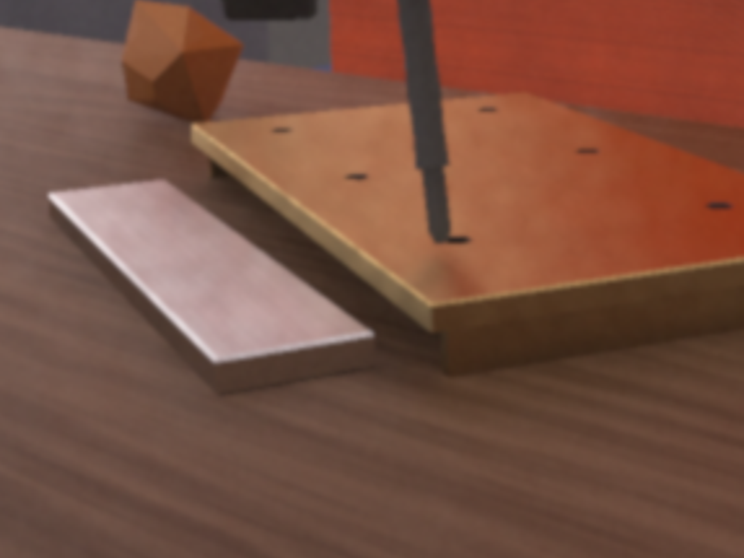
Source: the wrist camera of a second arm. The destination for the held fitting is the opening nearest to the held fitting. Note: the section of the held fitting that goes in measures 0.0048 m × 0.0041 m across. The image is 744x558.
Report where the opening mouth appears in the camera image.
(457, 240)
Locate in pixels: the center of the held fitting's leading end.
(441, 243)
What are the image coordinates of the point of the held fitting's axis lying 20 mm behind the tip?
(428, 131)
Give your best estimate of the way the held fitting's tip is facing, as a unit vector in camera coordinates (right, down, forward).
[0.12, 0.99, -0.10]
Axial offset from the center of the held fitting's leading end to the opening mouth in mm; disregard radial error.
1.6 mm
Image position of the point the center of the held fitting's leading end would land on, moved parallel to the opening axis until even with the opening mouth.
(441, 252)
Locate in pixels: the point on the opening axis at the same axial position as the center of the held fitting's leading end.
(457, 231)
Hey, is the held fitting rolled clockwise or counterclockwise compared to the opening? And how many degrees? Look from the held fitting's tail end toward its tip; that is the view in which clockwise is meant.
Hard to tell from this view: probably between 39° clockwise and 6° counterclockwise. A closer look or another angle would help.
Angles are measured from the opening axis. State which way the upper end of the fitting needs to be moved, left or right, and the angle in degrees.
Right, 5 degrees
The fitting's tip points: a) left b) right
b
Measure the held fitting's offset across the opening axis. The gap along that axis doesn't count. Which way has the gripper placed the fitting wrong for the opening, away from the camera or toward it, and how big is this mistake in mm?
Toward the camera, 7.8 mm.
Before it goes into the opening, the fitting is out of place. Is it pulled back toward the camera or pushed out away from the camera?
Pulled back
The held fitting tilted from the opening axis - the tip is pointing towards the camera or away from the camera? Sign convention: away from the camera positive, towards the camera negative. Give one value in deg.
-14
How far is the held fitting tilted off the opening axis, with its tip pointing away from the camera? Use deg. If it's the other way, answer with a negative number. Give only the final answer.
-14
